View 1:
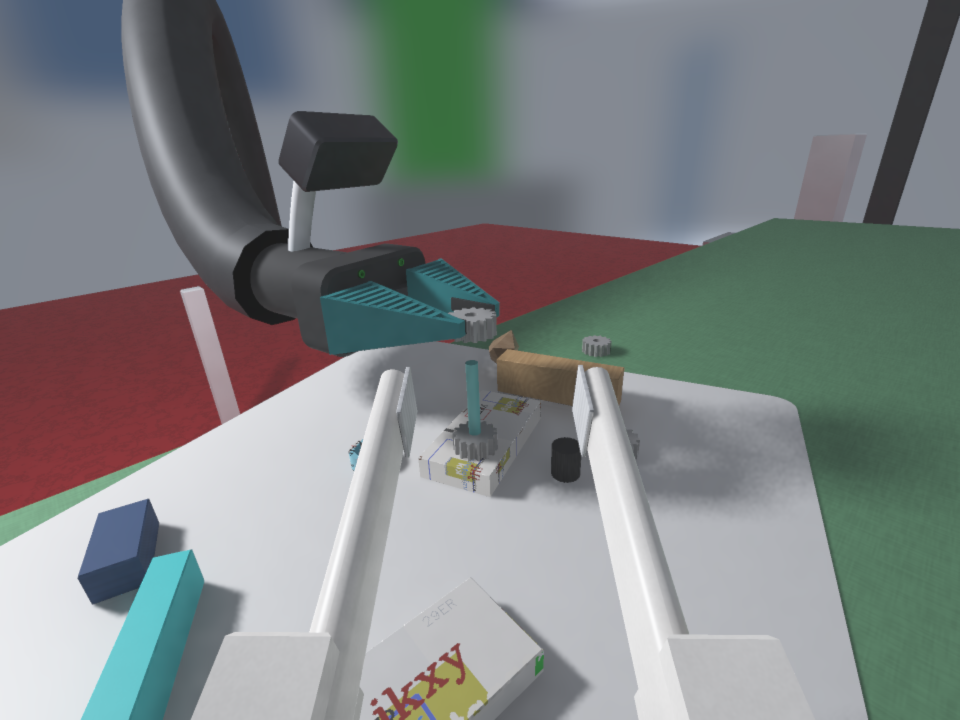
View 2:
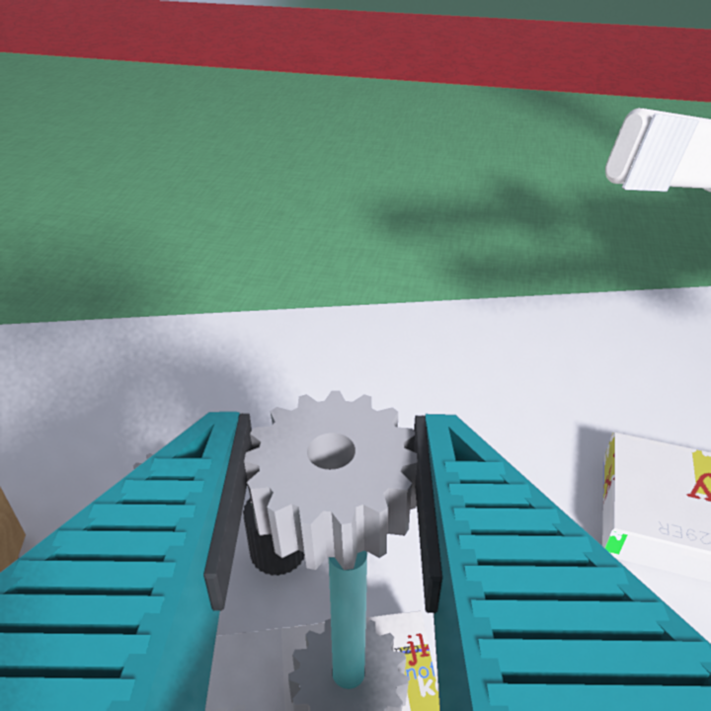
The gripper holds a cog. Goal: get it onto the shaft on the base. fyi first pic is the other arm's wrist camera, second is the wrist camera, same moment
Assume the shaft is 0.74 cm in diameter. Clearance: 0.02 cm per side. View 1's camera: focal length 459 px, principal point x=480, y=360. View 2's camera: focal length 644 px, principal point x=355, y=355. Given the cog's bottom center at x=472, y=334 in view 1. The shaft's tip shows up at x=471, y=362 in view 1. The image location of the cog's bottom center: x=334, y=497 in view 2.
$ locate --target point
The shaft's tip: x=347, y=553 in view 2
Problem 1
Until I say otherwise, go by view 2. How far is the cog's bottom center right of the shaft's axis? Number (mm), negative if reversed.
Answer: -2
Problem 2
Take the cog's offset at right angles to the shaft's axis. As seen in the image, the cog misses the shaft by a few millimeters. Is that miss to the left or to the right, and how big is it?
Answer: To the left, 2 mm
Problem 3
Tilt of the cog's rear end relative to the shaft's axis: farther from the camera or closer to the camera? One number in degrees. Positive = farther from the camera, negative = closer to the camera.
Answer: -1.1
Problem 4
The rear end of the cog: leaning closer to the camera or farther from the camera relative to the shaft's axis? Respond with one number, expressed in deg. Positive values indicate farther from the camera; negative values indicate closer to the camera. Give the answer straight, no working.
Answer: -1.1
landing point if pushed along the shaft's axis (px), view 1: x=473, y=361
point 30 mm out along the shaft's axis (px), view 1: x=469, y=312
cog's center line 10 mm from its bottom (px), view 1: x=471, y=317
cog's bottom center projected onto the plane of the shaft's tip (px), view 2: x=335, y=553
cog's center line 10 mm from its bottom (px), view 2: x=331, y=458
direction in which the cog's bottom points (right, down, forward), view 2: [0.02, 0.76, 0.64]
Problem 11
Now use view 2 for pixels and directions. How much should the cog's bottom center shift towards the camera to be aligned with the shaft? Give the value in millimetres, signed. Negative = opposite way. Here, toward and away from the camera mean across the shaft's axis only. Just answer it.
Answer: 0
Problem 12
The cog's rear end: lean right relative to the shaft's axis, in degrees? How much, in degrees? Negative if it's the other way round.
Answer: -1.5
